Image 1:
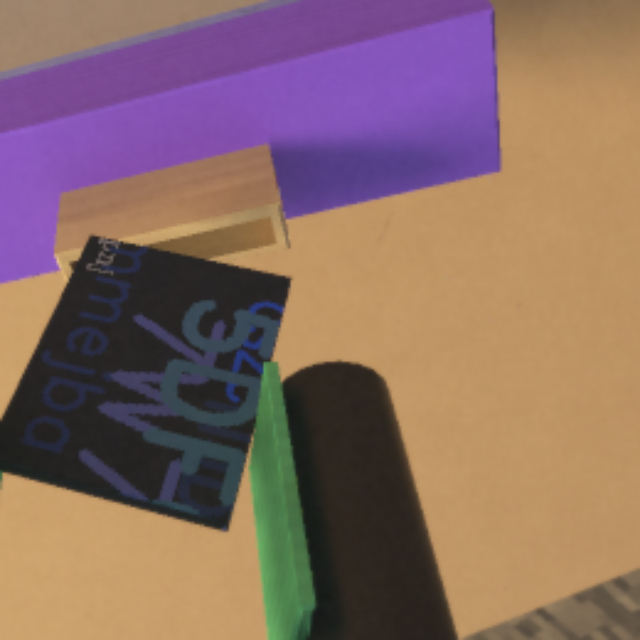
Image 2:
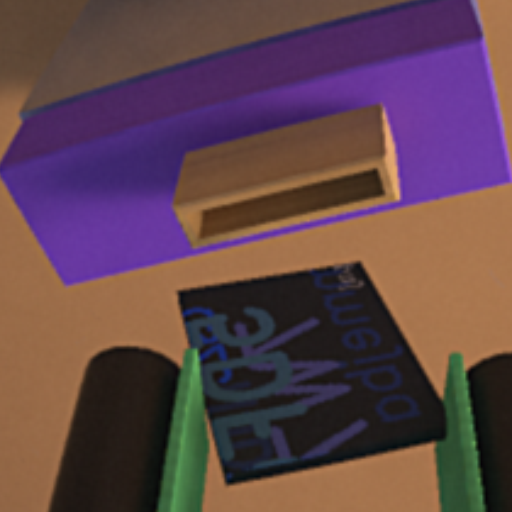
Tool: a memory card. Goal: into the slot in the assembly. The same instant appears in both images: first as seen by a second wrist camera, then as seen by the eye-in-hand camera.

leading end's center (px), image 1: (189, 261)
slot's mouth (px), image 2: (284, 204)
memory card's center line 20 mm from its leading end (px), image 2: (311, 380)
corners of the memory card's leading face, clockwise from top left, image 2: (176, 289), (360, 260), (359, 273), (178, 303)
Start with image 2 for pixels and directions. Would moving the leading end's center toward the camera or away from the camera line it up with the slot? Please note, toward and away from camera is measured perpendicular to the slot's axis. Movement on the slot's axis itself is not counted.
toward
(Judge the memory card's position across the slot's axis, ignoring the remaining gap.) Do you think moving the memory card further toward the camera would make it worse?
No
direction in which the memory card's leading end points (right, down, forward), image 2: [-0.29, -0.53, 0.79]
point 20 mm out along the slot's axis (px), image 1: (177, 366)
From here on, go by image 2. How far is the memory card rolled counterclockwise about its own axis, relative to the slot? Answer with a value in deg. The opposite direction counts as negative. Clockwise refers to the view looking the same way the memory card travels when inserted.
-17
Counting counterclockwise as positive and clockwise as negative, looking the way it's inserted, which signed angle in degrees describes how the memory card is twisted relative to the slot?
-17°
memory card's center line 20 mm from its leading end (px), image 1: (139, 394)
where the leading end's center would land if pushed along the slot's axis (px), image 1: (186, 216)
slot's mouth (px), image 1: (172, 253)
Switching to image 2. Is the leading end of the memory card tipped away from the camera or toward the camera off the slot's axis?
away
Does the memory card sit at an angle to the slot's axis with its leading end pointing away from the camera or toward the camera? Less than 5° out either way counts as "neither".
away
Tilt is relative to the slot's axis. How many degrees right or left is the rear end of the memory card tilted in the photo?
16° right.
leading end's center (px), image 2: (270, 281)
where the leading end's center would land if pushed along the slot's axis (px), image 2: (274, 239)
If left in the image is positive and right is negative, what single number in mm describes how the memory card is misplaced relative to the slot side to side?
+1 mm
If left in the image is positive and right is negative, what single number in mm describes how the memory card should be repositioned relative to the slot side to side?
-1 mm
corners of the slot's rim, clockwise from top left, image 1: (68, 262), (270, 216), (277, 243), (79, 287)
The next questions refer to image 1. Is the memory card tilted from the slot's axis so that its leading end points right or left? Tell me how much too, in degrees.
right, 17°
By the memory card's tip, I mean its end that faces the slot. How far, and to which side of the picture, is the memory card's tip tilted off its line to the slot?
17° to the right
